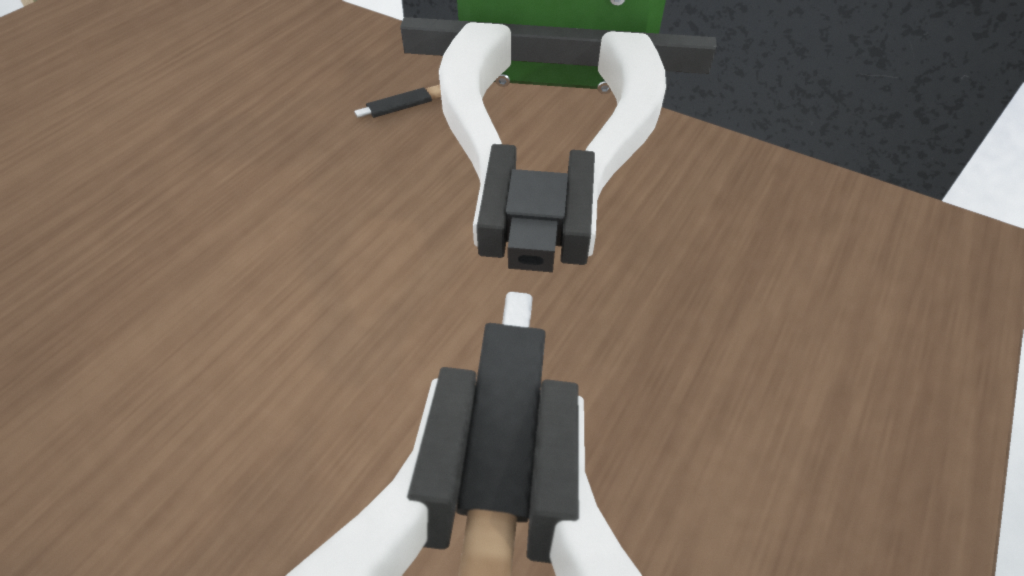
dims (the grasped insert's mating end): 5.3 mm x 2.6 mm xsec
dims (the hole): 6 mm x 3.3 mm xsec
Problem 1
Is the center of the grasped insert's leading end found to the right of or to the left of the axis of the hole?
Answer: left
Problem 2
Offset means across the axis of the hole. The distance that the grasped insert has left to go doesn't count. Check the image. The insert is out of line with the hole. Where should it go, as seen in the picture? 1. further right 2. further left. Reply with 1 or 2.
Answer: 1
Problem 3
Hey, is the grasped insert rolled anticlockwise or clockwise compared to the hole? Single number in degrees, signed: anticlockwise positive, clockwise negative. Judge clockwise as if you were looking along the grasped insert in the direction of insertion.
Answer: -3
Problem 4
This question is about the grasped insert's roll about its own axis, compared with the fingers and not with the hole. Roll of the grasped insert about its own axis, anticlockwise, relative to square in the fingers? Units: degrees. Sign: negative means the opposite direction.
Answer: 0
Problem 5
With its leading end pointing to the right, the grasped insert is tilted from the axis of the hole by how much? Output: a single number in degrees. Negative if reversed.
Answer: 0
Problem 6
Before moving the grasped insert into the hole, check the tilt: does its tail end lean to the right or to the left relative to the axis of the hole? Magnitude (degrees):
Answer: 0°
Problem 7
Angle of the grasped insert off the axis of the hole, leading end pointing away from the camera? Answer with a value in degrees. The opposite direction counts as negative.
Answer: 0
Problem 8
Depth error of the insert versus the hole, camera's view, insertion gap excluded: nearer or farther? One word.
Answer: nearer
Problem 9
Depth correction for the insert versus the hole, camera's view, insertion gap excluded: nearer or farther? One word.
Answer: farther
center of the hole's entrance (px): (530, 260)
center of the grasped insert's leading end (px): (519, 296)
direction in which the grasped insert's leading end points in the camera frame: [0.11, -0.81, 0.58]
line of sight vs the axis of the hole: 52°
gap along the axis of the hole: 1.94 cm
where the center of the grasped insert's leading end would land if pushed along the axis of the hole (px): (528, 223)
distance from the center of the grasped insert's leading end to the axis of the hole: 1.28 cm
